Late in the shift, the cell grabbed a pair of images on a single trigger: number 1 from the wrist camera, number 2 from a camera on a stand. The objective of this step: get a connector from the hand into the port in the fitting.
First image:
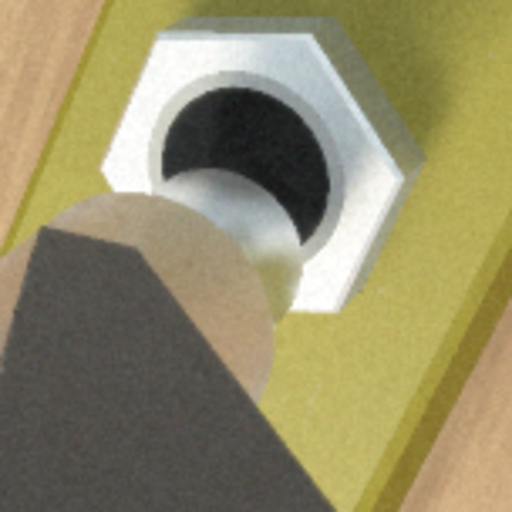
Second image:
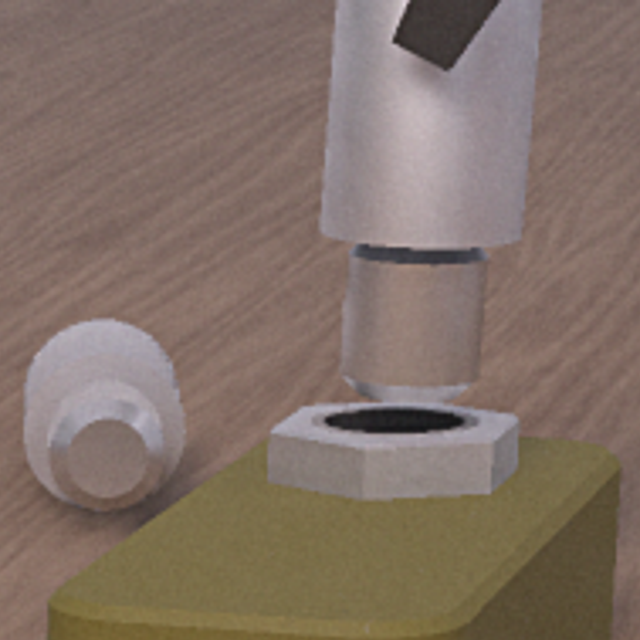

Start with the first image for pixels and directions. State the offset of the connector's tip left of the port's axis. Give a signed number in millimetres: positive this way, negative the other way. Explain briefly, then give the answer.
Tip at (228, 244), port at (244, 174)
Gap along the axis ≈ 3.1 mm
Pushed straight in, it lands at (246, 230)
Its miss has a component of 2.8 px right
Scale that way ≈ 13.83 px/mm
Offset = 2.8 / 13.83 = 0.2 mm
So: -0.2

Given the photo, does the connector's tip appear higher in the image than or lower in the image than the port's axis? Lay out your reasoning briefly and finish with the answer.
Tip at (228, 244), port at (244, 174)
Gap along the axis ≈ 3.1 mm
Pushed straight in, it lands at (246, 230)
Its miss has a component of 55.4 px down in the image
Scale that way ≈ 14.01 px/mm
Offset = 55.4 / 14.01 = 4.0 mm
So: lower

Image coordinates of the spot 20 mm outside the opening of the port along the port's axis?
(113, 273)

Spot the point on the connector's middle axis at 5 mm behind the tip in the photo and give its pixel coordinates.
(200, 271)

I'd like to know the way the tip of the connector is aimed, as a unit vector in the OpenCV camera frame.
[0.40, -0.23, 0.88]

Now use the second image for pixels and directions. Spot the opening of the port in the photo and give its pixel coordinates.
(394, 421)

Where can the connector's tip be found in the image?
(406, 394)

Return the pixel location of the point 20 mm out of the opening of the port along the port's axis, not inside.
(404, 193)

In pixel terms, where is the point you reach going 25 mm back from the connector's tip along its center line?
(430, 104)

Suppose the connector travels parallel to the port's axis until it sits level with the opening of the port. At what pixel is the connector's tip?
(405, 429)
